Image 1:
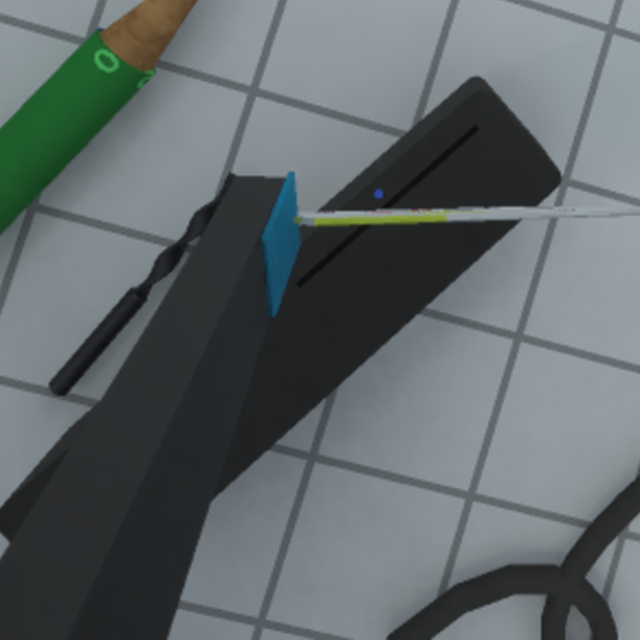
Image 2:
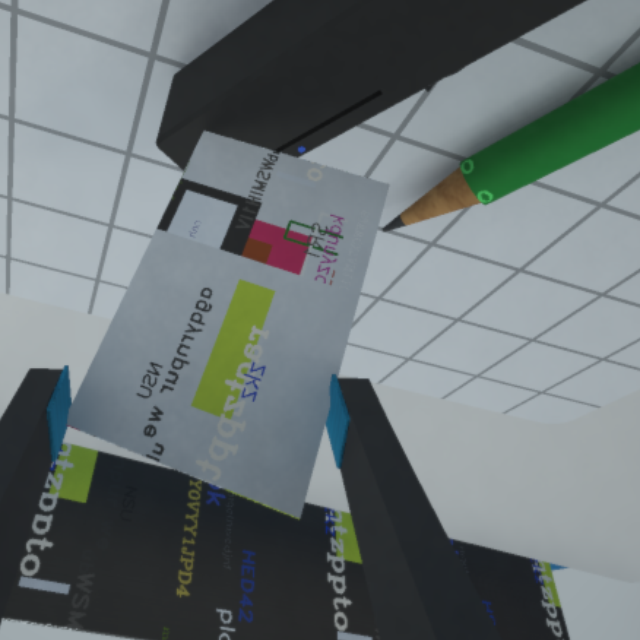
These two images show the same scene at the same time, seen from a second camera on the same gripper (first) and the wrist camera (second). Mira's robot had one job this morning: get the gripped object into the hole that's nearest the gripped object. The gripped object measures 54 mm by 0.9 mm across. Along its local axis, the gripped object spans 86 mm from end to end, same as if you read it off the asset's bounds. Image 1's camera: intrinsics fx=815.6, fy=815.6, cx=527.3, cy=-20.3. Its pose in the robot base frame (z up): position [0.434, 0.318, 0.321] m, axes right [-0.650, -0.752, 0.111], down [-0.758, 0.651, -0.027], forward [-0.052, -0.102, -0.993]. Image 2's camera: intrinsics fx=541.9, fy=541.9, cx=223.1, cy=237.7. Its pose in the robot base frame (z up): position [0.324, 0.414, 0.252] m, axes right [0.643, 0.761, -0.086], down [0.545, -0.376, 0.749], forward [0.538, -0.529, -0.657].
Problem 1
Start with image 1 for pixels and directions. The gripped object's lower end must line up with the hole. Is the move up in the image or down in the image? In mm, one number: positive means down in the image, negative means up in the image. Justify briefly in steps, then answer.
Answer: Tip at (387, 212), hole at (388, 205)
Gap along the axis ≈ 7.0 mm
Pushed straight in, it lands at (389, 204)
Its miss has a component of 0.5 px up in the image
Scale that way ≈ 4.31 px/mm
Offset = 0.5 / 4.31 = 0.1 mm
Answer: +0.1
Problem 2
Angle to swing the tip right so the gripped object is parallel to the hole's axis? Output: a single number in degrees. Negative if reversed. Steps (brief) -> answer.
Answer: Tip at (387, 212)
50 mm back along its center line: (449, 213)
If it were straight, that would be at (369, 290)
The difference has a component of 79.3 px right
At about 6.04 px/mm, that's 79.3 / 6.04 = 13.1 mm
Its back end leans asin(13.1 / 50) = 15° that way, so its tip points left
Answer: +15
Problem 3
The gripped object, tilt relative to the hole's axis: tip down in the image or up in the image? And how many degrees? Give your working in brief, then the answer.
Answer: Tip at (387, 212)
50 mm back along its center line: (449, 213)
If it were straight, that would be at (369, 290)
The difference has a component of 68.1 px up in the image
At about 6.03 px/mm, that's 68.1 / 6.03 = 11.3 mm
Its back end leans asin(11.3 / 50) = 13° that way, so its tip points down in the image
Answer: 13° down
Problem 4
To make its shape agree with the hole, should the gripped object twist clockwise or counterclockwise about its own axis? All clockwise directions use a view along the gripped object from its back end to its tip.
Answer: Counterclockwise
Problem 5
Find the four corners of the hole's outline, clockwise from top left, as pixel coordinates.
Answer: (297, 280), (472, 126), (477, 131), (302, 286)
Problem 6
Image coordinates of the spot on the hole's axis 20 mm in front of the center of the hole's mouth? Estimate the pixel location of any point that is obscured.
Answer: (383, 228)
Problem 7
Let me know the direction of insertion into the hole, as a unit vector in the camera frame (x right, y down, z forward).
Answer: [-0.11, 0.03, 0.99]
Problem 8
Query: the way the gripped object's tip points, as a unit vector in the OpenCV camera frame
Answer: [-0.36, 0.25, 0.90]
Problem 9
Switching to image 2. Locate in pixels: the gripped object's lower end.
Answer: (294, 157)
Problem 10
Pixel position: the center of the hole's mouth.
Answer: (294, 141)
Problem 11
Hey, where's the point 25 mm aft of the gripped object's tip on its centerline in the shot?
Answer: (266, 231)
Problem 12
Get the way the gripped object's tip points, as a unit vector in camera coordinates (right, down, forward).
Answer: [0.34, -0.83, 0.43]
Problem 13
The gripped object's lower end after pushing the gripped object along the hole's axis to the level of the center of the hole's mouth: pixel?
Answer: (294, 141)
